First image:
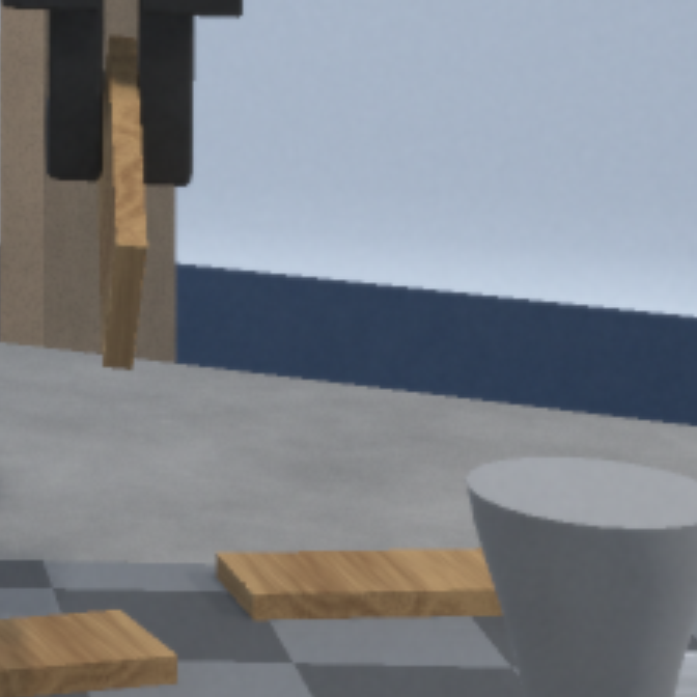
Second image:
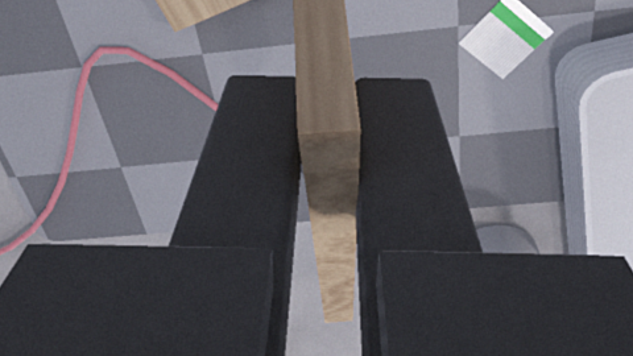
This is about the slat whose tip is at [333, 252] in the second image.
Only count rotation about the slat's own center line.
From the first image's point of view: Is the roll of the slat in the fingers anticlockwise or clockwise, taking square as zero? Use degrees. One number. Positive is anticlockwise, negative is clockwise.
-5
